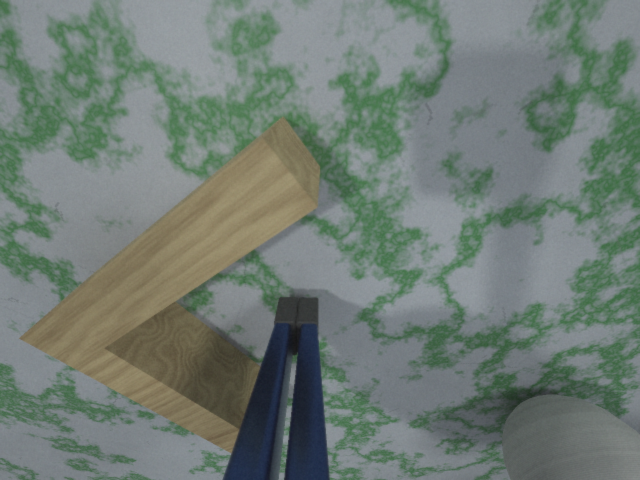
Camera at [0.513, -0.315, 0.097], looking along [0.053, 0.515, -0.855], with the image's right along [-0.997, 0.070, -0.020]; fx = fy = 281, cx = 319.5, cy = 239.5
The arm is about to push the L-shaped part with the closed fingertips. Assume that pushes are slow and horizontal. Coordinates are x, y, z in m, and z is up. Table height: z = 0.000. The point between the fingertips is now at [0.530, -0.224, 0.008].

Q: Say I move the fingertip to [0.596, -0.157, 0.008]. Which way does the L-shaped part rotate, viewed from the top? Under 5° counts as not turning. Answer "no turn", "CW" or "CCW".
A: CW
